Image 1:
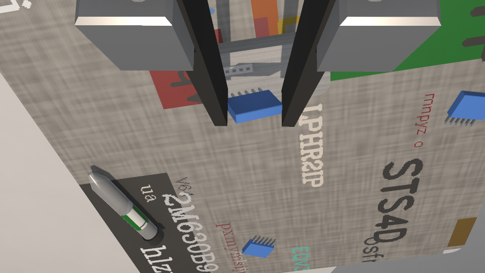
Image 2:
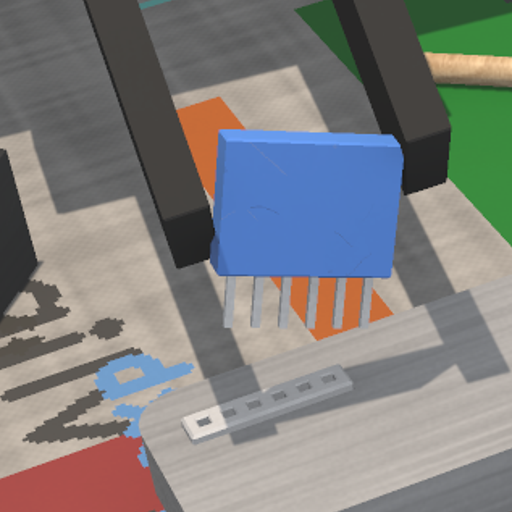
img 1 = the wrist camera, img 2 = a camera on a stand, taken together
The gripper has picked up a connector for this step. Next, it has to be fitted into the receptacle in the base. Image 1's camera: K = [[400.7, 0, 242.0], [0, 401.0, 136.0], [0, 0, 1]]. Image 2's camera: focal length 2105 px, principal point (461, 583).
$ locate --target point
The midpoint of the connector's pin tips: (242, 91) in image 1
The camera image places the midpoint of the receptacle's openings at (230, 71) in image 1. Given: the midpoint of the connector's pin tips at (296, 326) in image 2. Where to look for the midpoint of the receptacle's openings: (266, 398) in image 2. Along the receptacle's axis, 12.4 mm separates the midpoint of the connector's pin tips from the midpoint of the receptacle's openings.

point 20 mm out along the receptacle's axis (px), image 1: (232, 96)
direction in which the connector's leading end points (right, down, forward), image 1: [-0.32, -0.49, 0.81]
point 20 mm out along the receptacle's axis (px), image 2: (240, 271)
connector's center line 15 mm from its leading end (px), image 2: (306, 211)
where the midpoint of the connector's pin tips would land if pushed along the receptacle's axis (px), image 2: (310, 404)
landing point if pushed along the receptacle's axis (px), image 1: (240, 76)
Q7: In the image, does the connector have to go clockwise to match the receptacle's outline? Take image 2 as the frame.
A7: No.
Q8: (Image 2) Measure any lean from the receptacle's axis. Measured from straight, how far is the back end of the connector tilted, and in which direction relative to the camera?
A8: 14°, away from the camera
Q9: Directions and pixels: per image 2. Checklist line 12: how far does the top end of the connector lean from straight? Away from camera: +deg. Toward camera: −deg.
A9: 14°
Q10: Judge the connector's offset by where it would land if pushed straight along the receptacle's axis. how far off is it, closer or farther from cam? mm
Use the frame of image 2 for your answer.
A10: closer, 3 mm
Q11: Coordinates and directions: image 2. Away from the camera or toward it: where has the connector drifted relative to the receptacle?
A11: Toward it
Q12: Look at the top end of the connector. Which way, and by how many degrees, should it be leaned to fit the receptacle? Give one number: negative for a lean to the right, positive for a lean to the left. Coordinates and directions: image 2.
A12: +15°
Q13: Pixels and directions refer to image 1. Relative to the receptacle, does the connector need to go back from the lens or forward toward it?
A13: Forward toward the lens, 4 mm.
